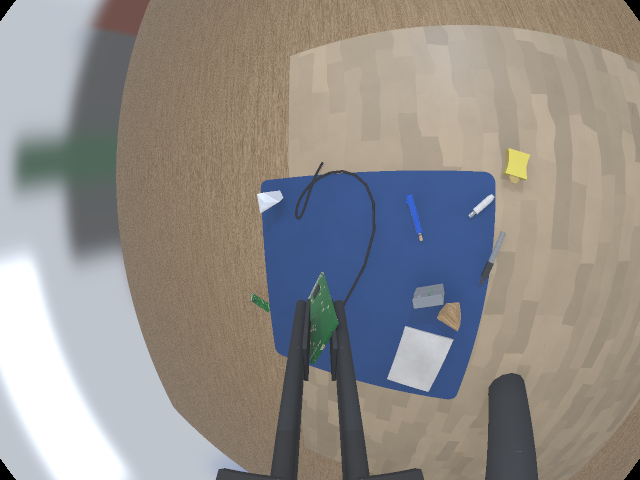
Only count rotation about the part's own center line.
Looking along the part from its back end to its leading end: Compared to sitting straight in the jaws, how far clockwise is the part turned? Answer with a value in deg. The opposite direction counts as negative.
+25
